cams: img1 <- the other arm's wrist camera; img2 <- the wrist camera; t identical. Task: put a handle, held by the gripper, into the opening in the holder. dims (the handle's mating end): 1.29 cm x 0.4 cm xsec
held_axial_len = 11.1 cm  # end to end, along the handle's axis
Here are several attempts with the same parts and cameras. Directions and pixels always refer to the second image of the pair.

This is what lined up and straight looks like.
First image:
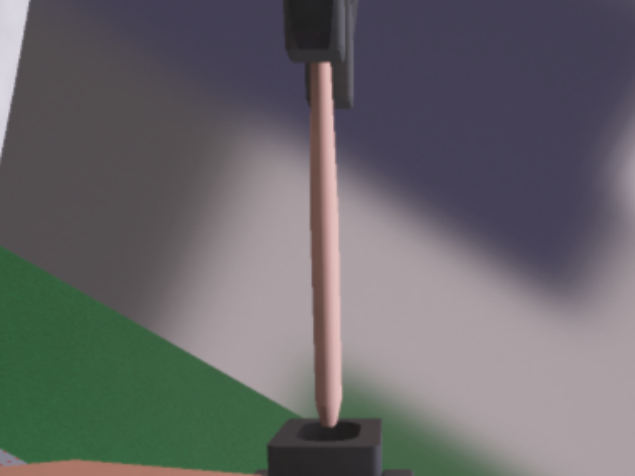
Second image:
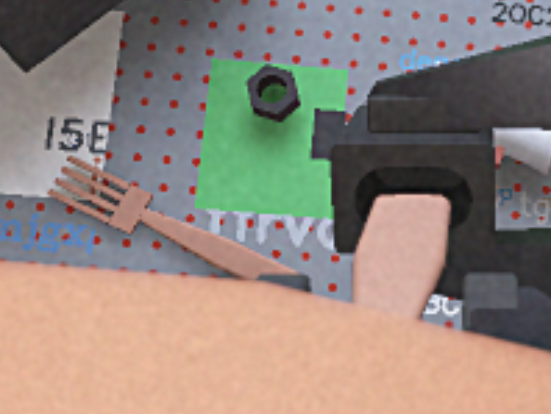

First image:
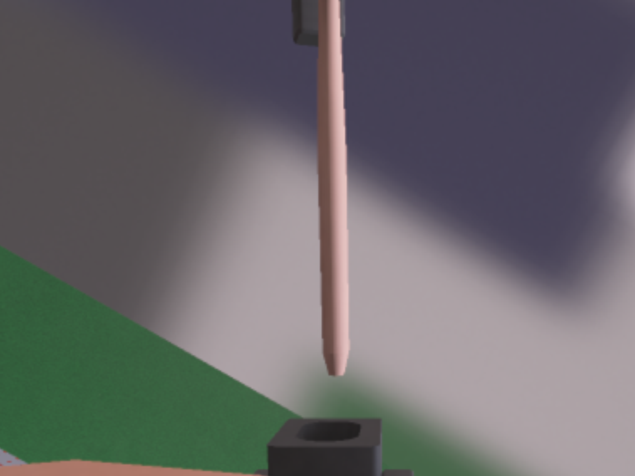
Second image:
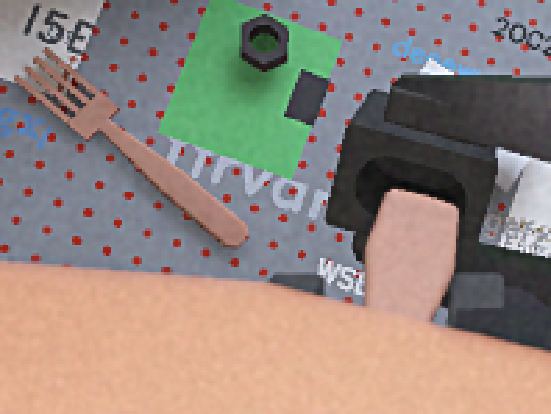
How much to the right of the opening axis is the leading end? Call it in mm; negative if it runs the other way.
2.6
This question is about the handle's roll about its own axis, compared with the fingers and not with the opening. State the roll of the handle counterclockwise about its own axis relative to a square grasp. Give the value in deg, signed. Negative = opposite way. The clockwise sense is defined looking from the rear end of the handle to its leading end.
-15.6
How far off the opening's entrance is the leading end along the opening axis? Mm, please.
10.8 mm

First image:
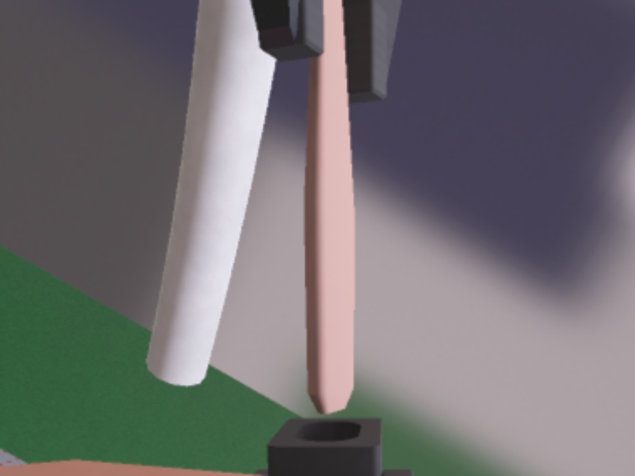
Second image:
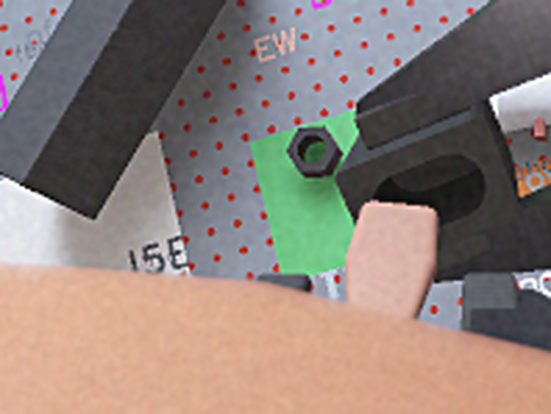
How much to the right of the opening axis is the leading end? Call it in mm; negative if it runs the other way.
-4.9
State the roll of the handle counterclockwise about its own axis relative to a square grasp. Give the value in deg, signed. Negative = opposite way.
-6.3
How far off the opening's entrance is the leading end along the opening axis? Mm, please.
3.0 mm

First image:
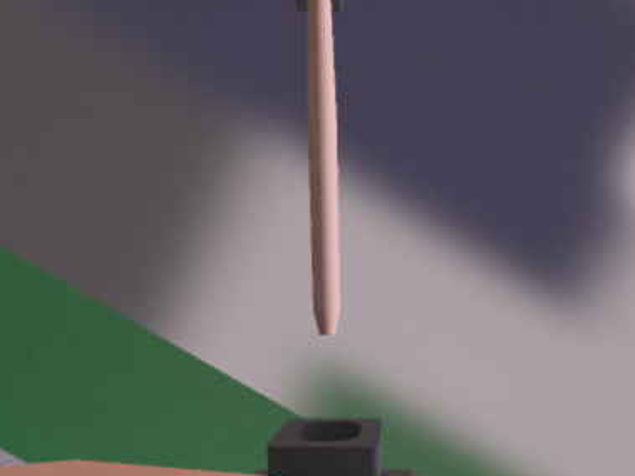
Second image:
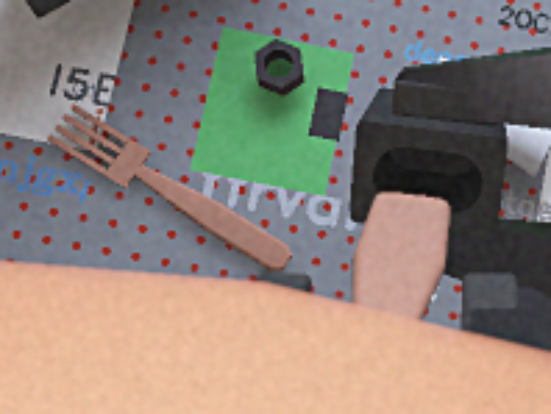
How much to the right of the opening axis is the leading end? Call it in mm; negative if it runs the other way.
-1.8
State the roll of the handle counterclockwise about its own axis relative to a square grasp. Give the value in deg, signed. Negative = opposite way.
-6.7
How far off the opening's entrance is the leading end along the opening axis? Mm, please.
17.5 mm
